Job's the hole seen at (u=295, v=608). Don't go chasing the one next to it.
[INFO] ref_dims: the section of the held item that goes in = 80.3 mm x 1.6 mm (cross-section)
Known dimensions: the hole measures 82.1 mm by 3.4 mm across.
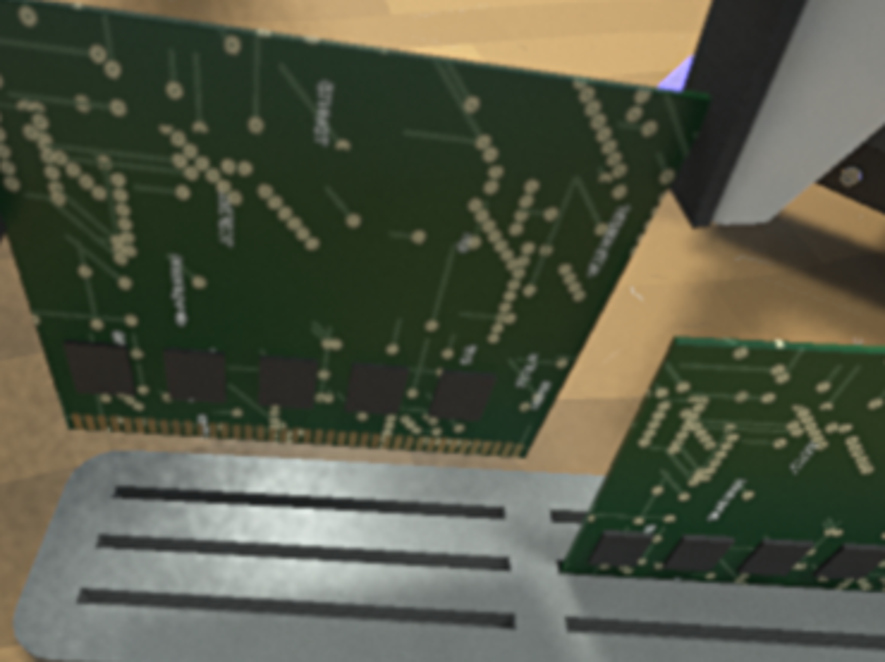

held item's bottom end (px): (306,442)
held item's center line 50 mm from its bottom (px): (340,150)
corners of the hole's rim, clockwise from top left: (81,587), (513,612), (515,629), (75,603)
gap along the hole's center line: 23 mm
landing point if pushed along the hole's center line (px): (311,520)
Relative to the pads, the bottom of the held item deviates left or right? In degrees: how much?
left, 9°
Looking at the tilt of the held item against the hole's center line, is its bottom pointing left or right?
left
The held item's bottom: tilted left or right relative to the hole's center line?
left
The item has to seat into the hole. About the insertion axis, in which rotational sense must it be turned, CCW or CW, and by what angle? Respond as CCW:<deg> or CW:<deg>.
CW:6
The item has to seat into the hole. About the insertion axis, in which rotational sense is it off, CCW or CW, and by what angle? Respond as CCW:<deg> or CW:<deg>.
CCW:6
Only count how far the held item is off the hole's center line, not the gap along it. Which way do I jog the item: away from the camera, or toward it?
toward
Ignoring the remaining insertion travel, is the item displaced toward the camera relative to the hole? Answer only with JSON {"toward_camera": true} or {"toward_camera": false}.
{"toward_camera": false}
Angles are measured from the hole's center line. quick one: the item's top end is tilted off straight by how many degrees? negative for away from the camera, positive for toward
+2°
